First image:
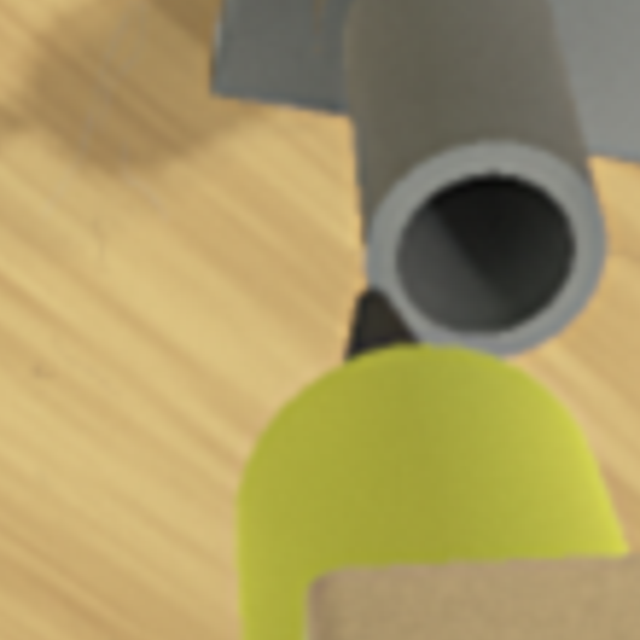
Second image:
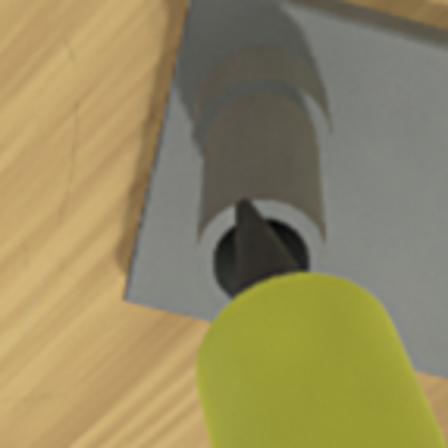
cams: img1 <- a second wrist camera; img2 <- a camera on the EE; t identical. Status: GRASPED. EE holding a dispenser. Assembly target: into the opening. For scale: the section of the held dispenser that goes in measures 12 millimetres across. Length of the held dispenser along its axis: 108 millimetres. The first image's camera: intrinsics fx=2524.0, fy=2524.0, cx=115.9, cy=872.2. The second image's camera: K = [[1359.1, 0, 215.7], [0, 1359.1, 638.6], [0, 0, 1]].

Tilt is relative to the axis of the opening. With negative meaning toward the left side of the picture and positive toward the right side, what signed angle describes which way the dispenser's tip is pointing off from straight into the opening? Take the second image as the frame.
-9°
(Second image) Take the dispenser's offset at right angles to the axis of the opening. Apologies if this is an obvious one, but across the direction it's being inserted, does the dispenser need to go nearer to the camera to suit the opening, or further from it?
further
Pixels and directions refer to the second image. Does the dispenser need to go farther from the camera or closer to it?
Farther from the camera, by 8 mm.
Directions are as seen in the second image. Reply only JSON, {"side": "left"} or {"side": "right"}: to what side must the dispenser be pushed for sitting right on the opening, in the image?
{"side": "right"}
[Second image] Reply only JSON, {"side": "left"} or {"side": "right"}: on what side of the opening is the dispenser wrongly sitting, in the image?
{"side": "left"}
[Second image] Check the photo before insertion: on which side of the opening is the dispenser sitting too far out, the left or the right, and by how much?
The left, 2 mm
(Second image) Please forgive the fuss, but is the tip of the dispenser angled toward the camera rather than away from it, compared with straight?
Yes
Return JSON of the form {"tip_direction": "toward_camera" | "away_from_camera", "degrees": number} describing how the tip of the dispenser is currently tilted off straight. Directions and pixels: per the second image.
{"tip_direction": "toward_camera", "degrees": 2}
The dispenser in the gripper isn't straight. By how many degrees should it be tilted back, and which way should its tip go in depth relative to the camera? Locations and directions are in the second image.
2°, tip away from the camera
